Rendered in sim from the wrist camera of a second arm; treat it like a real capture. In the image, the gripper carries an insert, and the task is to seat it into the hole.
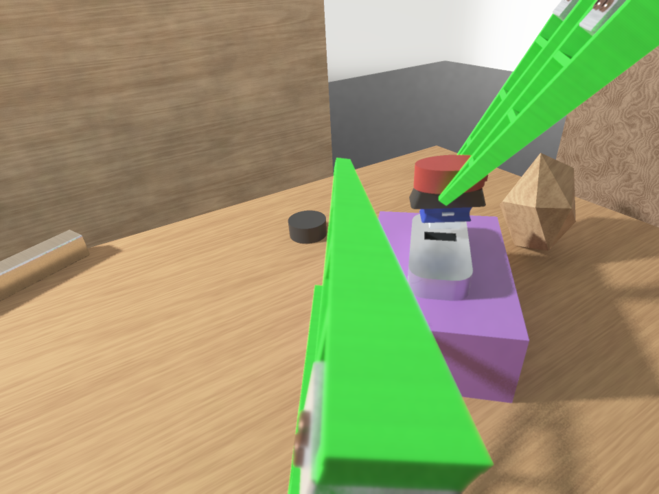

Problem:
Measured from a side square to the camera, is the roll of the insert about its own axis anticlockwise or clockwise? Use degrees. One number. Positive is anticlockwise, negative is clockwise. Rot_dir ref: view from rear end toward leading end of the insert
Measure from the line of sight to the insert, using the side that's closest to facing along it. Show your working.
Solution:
Across its leading end, its midline runs from (429,225) to (457,224)
Square to the camera, that would run from (429,223) to (458,226)
So it's rolled about 13° anticlockwise
Answer: 13
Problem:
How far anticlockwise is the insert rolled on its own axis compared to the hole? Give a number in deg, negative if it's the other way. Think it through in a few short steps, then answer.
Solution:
Across its leading end, its midline runs from (429,225) to (457,224)
Matched to the hole, that would run from (429,223) to (458,225)
So it's rolled about 9° anticlockwise
Answer: 9
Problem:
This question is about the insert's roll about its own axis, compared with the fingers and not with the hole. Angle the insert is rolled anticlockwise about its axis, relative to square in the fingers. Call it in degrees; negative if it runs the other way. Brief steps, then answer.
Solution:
Across its leading end, its midline runs from (429,225) to (457,224)
Square in the fingers, that would run from (429,223) to (458,225)
So it's rolled about 10° anticlockwise
Answer: 10
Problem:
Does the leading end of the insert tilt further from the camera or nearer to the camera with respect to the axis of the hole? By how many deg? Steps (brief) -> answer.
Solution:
If it were straight, the insert would be seen about 61° from end-on
It's seen about 52° from end-on
Its rear end leans 61 - 52 = 9° nearer to the camera, so its leading end points further from the camera
Answer: 9° further
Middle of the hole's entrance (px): (440,236)
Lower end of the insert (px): (443,224)
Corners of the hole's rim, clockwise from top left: (424,231), (456,233), (456,241), (424,239)
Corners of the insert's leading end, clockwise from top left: (428,221), (456,220), (459,228), (430,229)
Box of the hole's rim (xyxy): [424, 231, 456, 241]
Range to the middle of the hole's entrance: 25.5 cm
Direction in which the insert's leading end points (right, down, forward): [0.07, 0.75, 0.65]
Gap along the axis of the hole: 7.1 mm
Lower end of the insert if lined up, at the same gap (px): (441,225)
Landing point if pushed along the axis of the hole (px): (442,235)
